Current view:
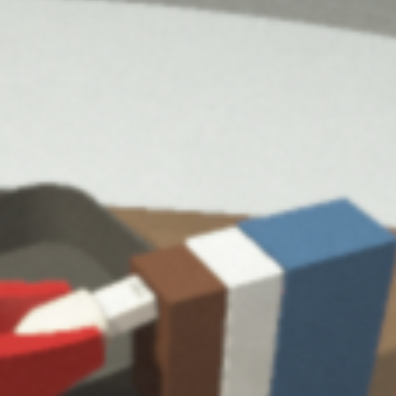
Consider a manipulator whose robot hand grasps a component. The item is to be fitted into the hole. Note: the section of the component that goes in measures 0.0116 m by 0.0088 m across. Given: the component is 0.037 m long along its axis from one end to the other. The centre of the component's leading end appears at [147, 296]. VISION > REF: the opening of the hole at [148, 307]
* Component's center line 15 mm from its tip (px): [98, 316]
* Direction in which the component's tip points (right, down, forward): [0.88, -0.39, 0.28]
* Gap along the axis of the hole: 1 mm
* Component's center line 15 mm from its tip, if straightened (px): [97, 310]
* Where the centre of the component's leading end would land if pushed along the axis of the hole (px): [150, 295]
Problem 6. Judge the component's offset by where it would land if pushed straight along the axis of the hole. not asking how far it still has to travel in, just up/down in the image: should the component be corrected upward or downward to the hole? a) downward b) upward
a
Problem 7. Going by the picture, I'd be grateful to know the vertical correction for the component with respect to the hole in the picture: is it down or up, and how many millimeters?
Down, 3 mm
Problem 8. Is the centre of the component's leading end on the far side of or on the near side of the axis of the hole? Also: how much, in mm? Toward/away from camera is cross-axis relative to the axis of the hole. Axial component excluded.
Hard to tell from this view: probably between 9 mm to the near side and 3 mm to the far side. A closer look or another angle would help.
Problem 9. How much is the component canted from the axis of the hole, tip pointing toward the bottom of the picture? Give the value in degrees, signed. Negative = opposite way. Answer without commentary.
-7
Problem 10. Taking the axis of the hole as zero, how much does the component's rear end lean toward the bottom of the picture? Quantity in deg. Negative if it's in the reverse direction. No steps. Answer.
7
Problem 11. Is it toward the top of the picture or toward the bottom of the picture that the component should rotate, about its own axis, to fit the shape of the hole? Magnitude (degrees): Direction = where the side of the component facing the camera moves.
Can't tell exactly from this view: probably between 19° up and 20° down. A closer look or another angle would help.
